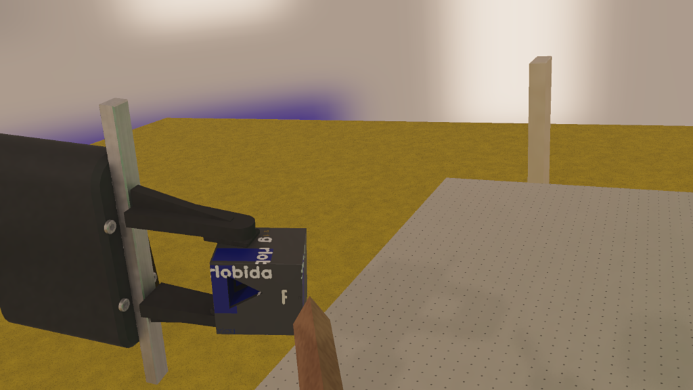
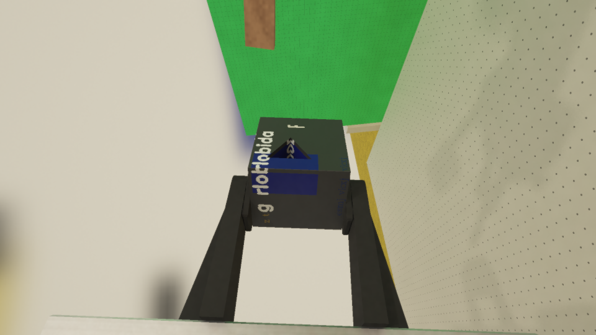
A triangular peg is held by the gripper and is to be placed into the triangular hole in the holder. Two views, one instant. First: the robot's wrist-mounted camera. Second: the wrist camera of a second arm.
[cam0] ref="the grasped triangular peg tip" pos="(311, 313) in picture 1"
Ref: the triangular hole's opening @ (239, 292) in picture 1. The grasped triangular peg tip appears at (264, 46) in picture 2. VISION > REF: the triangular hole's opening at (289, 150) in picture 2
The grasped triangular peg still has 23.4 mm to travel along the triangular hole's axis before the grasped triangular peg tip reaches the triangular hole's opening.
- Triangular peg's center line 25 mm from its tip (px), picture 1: (319, 373)
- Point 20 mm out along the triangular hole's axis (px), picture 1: (228, 330)
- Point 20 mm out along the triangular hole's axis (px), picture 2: (290, 90)
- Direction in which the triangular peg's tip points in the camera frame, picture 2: [-0.04, 0.87, 0.48]
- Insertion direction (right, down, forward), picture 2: [-0.03, 0.79, 0.61]
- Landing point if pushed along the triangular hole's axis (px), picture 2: (267, 111)
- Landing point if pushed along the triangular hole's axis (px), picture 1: (315, 269)
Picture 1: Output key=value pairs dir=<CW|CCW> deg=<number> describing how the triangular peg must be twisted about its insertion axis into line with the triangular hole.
dir=CCW deg=27.0
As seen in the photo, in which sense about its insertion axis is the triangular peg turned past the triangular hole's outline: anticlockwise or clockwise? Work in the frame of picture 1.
clockwise
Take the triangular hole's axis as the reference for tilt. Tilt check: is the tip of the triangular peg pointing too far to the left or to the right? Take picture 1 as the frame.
left
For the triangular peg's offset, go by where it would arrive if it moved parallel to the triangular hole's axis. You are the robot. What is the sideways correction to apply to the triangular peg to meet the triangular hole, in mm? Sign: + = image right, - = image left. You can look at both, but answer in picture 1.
-23.2 mm
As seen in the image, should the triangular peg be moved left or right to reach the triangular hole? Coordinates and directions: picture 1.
Left
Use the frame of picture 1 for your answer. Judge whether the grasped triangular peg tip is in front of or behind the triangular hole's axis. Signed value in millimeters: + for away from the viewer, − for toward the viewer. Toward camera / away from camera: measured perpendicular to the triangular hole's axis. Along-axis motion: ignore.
-14.3
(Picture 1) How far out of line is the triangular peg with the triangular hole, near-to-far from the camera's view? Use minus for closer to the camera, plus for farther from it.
-14.3 mm
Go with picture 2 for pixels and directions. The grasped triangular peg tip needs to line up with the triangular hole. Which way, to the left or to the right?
Right
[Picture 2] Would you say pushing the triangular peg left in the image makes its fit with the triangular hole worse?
Yes
